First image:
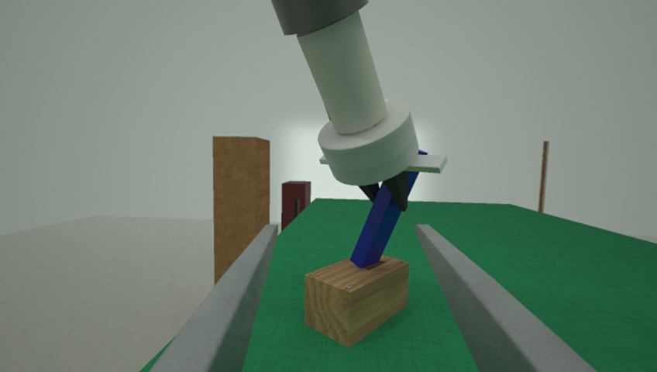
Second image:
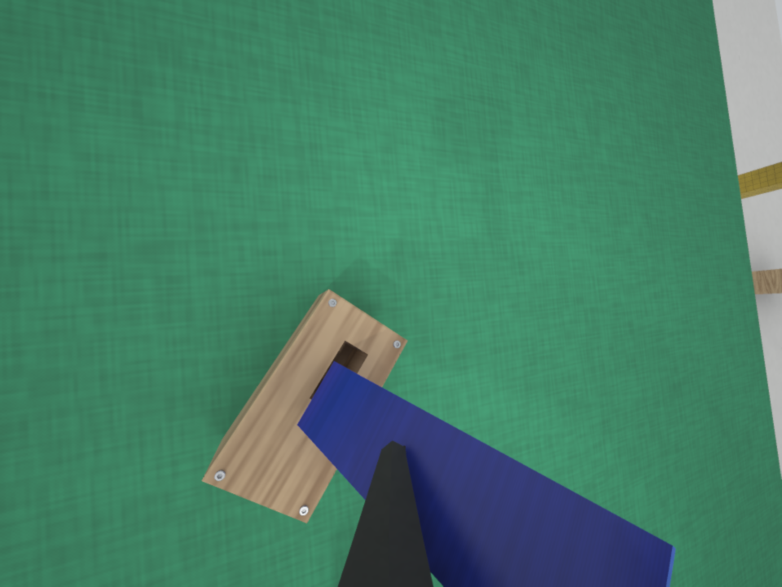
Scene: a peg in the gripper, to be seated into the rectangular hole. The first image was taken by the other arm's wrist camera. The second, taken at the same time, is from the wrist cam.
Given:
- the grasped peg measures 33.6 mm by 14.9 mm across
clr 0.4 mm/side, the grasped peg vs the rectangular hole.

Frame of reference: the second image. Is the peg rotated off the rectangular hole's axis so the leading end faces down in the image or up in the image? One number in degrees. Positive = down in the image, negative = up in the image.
-9

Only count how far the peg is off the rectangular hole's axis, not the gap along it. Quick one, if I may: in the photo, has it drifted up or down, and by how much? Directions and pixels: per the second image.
Down, 9 mm

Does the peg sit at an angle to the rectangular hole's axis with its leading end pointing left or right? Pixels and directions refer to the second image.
left

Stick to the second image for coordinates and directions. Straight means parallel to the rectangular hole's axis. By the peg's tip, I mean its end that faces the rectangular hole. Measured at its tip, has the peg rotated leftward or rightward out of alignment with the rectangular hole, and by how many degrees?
Leftward, 20°
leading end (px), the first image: (364, 261)
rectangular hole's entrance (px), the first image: (371, 264)
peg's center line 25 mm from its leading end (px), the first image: (373, 240)
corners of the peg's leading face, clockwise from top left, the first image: (349, 259), (368, 254), (378, 262), (360, 268)
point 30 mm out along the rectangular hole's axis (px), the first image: (372, 236)
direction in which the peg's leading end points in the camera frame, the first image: [-0.33, 0.90, 0.28]
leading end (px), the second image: (327, 397)
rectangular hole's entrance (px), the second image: (340, 375)
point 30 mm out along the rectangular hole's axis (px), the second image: (352, 388)
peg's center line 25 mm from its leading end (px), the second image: (353, 417)
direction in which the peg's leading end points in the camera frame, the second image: [-0.64, -0.09, 0.76]
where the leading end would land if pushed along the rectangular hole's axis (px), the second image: (325, 394)
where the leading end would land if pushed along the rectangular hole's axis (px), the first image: (364, 266)
